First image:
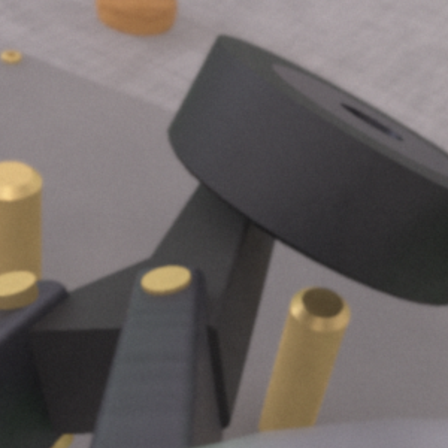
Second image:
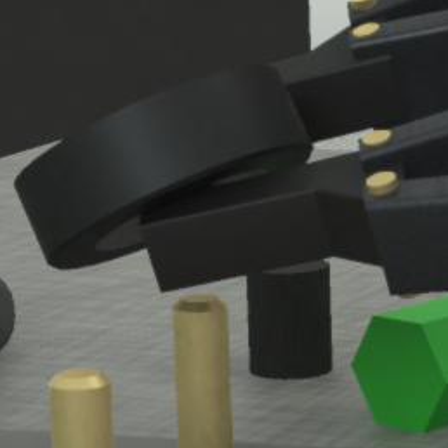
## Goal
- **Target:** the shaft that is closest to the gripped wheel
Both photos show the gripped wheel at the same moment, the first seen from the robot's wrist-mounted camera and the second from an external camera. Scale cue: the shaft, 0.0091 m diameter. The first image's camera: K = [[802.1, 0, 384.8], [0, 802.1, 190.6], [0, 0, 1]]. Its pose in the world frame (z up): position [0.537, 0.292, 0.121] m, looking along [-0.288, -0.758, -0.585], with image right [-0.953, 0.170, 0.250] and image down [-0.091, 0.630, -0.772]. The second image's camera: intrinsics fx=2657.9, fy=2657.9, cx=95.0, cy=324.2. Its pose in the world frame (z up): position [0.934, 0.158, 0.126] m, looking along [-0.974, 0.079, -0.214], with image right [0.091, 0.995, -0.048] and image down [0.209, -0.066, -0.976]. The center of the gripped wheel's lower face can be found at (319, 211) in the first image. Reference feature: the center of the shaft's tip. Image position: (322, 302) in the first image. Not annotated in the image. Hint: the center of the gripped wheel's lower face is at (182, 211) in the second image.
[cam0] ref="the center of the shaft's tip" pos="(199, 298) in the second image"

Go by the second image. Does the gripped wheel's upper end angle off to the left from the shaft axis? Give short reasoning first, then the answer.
Bottom at (182, 211)
10 mm back along its center line: (157, 155)
If it were straight, that would be at (179, 149)
The difference has a component of 22.3 px to the left
At about 6.2 px/mm, that's 22.3 / 6.2 = 3.6 mm
Its upper end leans asin(3.6 / 10) = 21° that way, so its bottom points to the right
Final answer: Yes

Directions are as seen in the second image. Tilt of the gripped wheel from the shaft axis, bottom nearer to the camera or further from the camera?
Nearer

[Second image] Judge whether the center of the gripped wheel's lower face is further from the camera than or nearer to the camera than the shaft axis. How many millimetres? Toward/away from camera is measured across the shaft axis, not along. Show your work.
The second image: bottom at (182, 211), shaft at (199, 298)
The first image: bottom at (319, 211), shaft at (322, 302)
Let g be the gap along the axis, d the offset away from the second image's camera, and s the offset to the right in the second image
s ≈ -2.3 mm
In the second image it looks 14.2 mm out along the axis: 0.98 g + 0.21 d = 14.2
In the first image it looks -4.0 mm across the axis (right is positive): 0.98 d + 0.2 s = -4.0
Solving: g = 15.3 mm, d = -3.6 mm
Final answer: Nearer, 3.6 mm
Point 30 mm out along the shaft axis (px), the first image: (370, 140)
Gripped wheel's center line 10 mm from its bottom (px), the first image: (355, 150)
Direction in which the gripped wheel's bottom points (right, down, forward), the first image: [-0.50, 0.85, 0.17]
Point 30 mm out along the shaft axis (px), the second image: (192, 116)
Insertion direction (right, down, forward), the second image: [0.05, 0.98, 0.21]
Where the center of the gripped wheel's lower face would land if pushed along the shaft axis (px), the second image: (186, 303)
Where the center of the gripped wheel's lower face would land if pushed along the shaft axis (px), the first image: (299, 288)

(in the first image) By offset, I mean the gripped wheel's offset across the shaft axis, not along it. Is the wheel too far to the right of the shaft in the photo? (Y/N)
N

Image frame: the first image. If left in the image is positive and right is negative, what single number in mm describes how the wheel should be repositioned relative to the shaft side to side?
-3.9 mm
